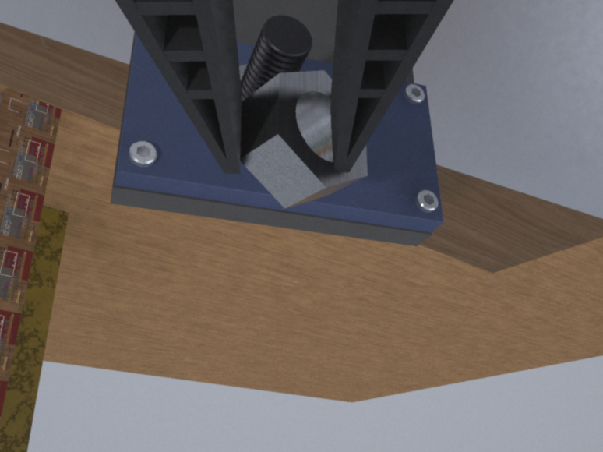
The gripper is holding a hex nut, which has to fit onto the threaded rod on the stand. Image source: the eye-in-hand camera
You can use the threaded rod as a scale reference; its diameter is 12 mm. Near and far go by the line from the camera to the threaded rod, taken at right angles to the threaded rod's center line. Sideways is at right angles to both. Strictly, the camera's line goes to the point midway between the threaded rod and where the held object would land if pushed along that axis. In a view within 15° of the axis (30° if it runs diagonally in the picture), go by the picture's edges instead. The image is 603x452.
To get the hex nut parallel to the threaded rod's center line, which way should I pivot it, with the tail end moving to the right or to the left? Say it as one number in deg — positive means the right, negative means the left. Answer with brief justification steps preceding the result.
Leading end at (284, 150)
10 mm back along its center line: (324, 126)
If it were straight, that would be at (304, 118)
The difference has a component of 22.0 px to the right
At about 6.25 px/mm, that's 22.0 / 6.25 = 3.5 mm
Its tail end leans asin(3.5 / 10) = 20° that way, so its leading end points to the left
Final answer: -20

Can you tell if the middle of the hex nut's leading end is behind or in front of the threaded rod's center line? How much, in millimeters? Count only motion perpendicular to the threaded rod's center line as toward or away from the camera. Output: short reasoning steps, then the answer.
Leading end at (284, 150), threaded rod at (288, 34)
Gap along the axis ≈ 13.0 mm
Pushed straight on, it lands at (263, 186)
Its miss has a component of 144.4 px toward the viewer
Scale that way ≈ 3.73 px/mm
Offset = 144.4 / 3.73 = 38.7 mm
Final answer: 38.7 mm in front
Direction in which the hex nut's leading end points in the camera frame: [-0.65, 0.30, 0.70]
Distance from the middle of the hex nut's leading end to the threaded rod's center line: 39.9 mm
